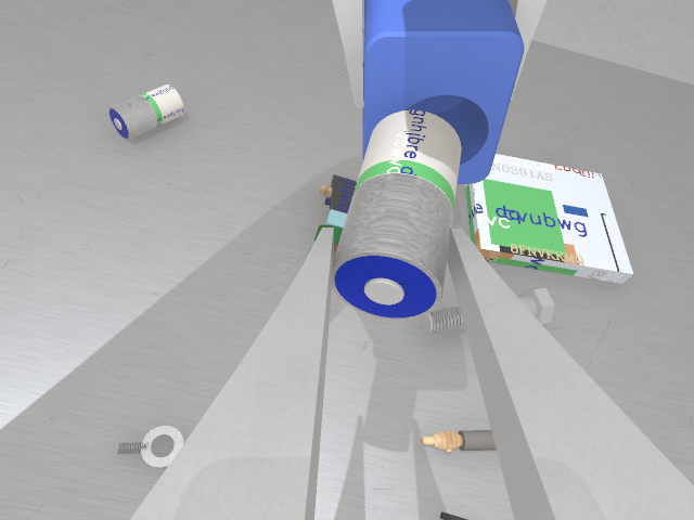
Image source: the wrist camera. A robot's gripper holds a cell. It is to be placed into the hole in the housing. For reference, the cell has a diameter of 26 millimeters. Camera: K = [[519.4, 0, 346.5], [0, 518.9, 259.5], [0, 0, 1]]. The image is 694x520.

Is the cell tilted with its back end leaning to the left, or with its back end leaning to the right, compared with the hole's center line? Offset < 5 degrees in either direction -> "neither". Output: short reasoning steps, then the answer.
Tip at (414, 148)
50 mm back along its center line: (384, 289)
If it were straight, that would be at (428, 294)
The difference has a component of 42.5 px to the left
At about 4.43 px/mm, that's 42.5 / 4.43 = 9.6 mm
Its back end leans asin(9.6 / 50) = 11° that way, so its tip points to the right
Answer: Left

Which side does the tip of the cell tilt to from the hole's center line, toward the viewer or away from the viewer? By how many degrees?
Away, 3 degrees

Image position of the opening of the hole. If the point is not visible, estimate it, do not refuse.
(440, 135)

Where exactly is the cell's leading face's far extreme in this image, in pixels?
(419, 182)

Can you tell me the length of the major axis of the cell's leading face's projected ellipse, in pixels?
91 px

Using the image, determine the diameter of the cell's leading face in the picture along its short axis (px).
72 px

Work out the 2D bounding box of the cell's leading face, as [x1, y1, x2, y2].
[370, 109, 461, 182]

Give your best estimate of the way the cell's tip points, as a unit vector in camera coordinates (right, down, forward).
[0.22, -0.77, 0.60]

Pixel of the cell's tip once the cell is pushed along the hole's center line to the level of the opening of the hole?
(414, 137)
